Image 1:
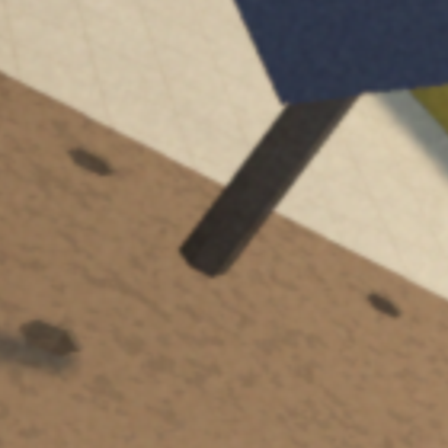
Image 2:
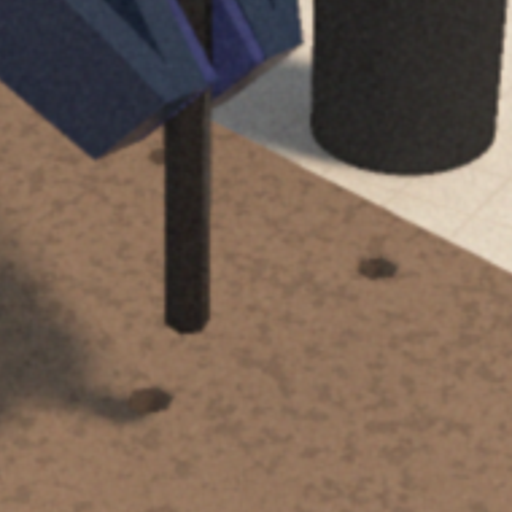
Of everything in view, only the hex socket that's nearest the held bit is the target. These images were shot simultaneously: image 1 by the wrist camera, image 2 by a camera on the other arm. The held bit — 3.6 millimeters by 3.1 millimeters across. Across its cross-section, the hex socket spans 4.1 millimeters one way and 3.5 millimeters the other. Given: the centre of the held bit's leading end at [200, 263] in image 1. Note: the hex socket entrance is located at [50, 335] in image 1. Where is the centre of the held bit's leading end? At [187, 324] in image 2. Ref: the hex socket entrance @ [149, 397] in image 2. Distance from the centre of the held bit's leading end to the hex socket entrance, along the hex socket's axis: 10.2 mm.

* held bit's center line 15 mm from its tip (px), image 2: [187, 158]
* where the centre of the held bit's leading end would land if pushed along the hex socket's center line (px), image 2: [189, 425]
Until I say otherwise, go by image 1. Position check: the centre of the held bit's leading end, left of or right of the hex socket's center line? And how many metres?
0.0050 m right
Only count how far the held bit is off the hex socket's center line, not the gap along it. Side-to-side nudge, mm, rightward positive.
-5.0 mm
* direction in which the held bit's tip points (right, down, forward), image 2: [-0.02, 0.81, 0.58]
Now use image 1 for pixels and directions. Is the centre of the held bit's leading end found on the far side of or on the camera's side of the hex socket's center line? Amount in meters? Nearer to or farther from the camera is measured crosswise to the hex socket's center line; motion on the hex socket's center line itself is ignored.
0.0011 m to the far side
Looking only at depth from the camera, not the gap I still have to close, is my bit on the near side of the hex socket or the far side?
It's on the far side.
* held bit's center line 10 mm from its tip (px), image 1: [279, 158]
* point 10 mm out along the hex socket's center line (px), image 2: [144, 299]
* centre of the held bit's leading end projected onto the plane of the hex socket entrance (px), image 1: [123, 365]
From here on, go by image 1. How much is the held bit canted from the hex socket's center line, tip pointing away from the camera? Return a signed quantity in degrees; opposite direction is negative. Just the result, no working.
-1.7
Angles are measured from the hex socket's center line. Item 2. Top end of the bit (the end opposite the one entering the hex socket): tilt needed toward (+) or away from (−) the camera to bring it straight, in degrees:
1.7°
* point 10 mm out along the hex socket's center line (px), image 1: [126, 231]
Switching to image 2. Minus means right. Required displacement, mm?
3.3 mm
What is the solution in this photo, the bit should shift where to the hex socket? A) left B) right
A
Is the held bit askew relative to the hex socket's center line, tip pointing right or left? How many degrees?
1.4 degrees left
